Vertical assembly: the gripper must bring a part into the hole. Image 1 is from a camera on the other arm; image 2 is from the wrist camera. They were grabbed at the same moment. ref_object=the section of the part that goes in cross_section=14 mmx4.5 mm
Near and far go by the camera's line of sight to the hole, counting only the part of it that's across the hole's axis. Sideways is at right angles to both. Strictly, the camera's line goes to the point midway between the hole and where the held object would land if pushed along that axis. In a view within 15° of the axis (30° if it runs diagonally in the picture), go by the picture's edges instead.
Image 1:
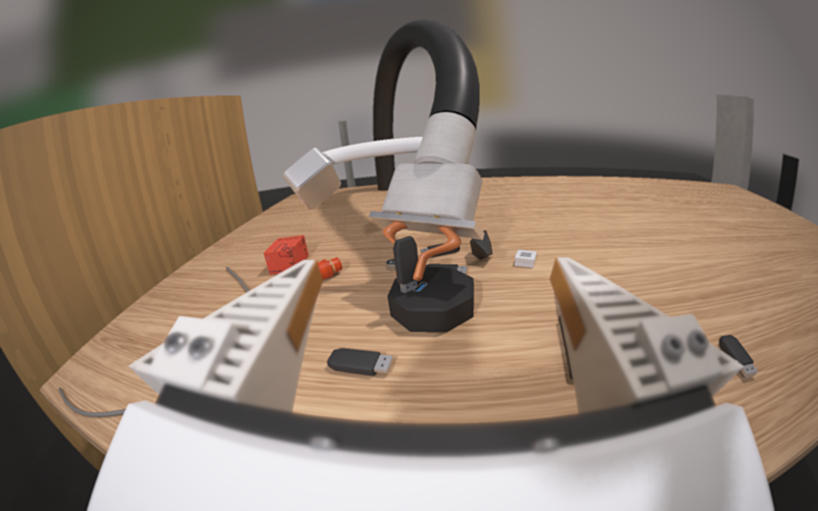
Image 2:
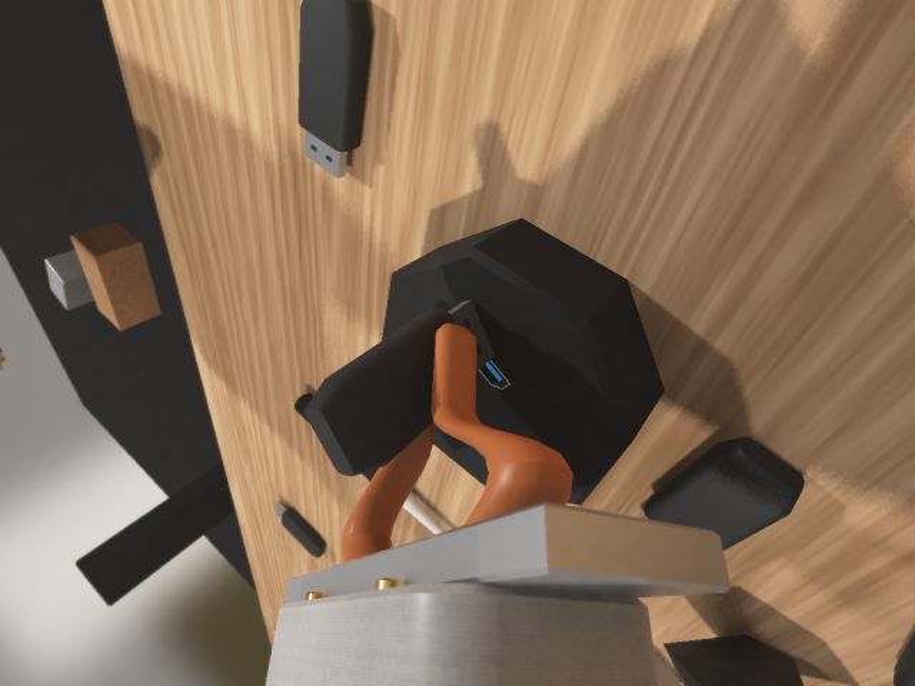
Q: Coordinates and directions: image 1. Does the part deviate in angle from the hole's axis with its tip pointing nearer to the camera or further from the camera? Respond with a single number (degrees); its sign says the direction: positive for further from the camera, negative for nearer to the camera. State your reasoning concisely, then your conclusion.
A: If it were straight, the part would be seen about 60° from end-on
It's seen about 60° from end-on
Its tail end leans 60 - 60 = 0°
Final answer: 0

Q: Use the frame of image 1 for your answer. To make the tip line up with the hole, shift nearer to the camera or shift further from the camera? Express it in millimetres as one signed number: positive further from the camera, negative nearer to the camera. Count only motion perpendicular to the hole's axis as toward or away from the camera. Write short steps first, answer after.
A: Image 1: tip at (410, 289), hole at (420, 286)
Image 2: tip at (476, 328), hole at (483, 363)
Let g be the gap along the axis, d the offset away from image 1's camera, and s the offset to the right in image 1
s ≈ -8.9 mm
In image 1 it looks -1.3 mm out along the axis: 0.86 g + 0.5 d + 0.01 s = -1.3
In image 2 it looks -7.0 mm across the axis (down is positive): 0.85 d + 0.53 s = -7.0
Solving: g = 0.2 mm, d = -2.7 mm
Final answer: 2.7

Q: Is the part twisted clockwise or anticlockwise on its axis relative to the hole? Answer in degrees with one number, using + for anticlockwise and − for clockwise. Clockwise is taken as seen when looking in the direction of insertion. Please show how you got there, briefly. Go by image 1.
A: Across its tip, its midline runs from (402, 292) to (417, 286)
Matched to the hole, that would run from (405, 293) to (414, 285)
So it's rolled about 24° clockwise
Final answer: -24
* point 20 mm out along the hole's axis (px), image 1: (418, 264)
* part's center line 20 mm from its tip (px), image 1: (407, 267)
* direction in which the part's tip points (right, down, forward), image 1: [0.10, 0.91, 0.41]
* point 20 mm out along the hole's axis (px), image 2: (429, 410)
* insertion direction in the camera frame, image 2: [0.60, -0.47, 0.65]
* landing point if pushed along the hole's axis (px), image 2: (477, 328)
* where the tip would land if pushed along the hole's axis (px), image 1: (410, 289)
